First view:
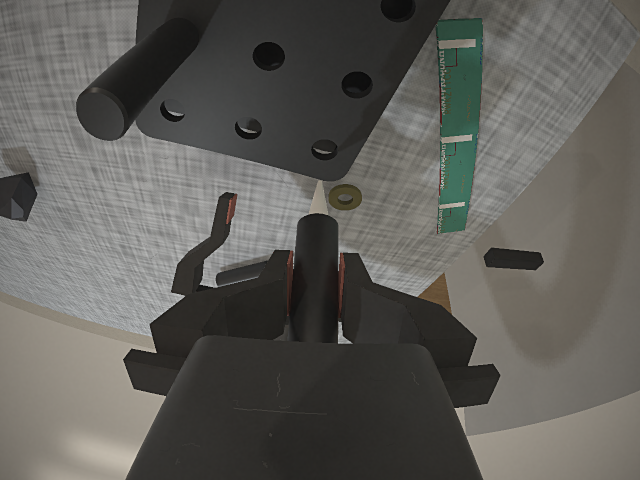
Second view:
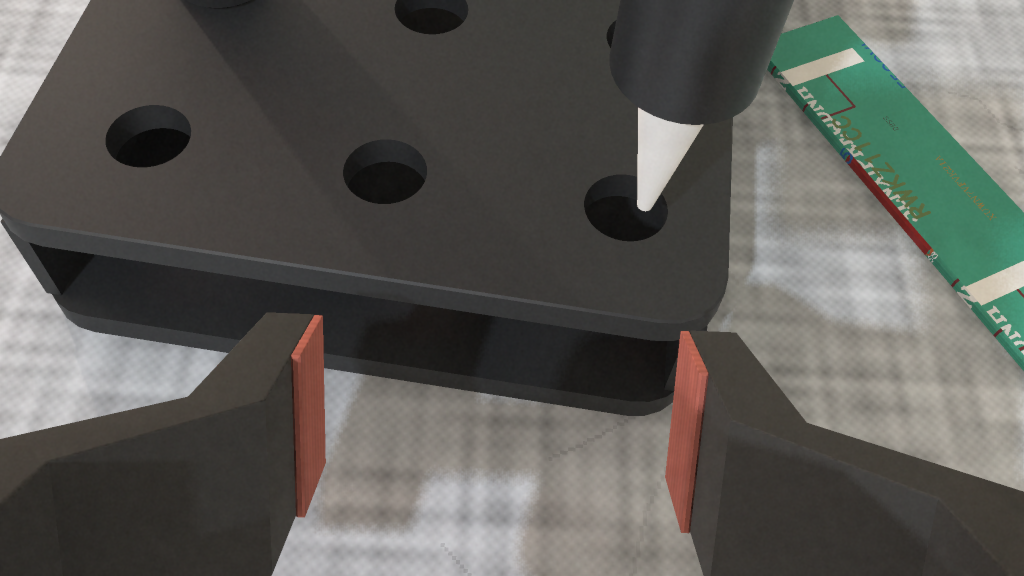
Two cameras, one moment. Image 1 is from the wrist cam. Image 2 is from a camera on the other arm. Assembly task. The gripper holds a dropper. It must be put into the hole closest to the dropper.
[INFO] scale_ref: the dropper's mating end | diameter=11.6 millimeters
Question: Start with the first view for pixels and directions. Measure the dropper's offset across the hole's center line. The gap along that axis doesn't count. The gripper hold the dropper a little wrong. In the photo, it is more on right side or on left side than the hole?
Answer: Left side
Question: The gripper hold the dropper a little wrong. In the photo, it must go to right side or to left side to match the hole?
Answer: Right side
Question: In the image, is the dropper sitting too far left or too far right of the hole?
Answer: Left
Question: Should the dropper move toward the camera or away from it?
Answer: toward
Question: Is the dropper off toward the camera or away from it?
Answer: away
